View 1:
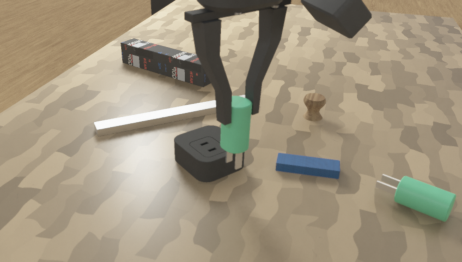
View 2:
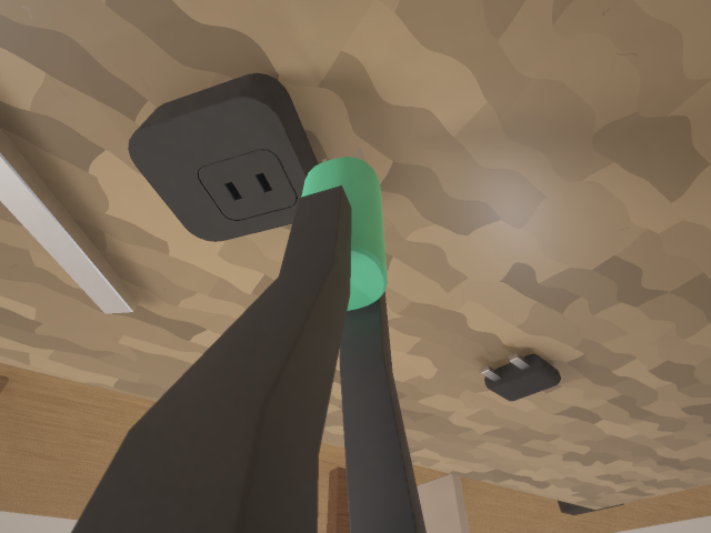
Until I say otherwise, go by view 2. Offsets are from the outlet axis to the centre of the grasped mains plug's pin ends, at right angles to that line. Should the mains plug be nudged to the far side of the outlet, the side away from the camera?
Yes

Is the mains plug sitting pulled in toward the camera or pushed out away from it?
Pulled in toward the camera, 21.1 mm.

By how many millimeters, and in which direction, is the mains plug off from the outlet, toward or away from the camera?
21.1 mm toward the camera

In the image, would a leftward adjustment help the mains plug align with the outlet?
Yes

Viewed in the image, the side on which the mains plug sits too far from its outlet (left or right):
Right

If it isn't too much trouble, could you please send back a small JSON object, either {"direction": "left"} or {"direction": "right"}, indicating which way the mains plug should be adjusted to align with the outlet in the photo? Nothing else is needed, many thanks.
{"direction": "left"}
